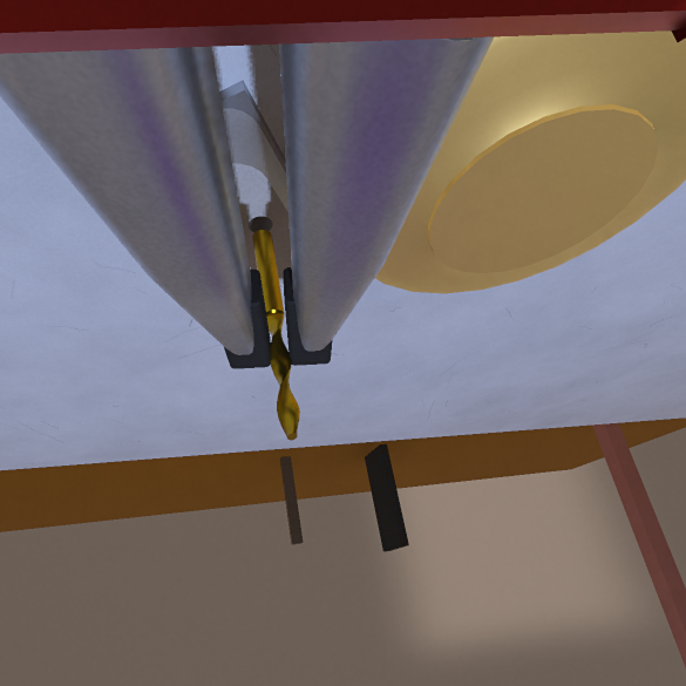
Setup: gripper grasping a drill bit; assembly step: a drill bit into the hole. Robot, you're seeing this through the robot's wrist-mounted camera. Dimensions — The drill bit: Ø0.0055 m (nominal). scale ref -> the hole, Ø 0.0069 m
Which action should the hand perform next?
It's lined up and straight, so guide it straight in.
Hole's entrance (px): (260, 225)
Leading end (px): (262, 235)
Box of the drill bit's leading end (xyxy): [254, 229, 269, 240]
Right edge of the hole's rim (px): (272, 223)
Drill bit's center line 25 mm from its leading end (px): (273, 311)
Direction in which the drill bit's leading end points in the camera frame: [-0.16, -0.92, 0.37]
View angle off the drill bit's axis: 49 degrees
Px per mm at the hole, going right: 3.6
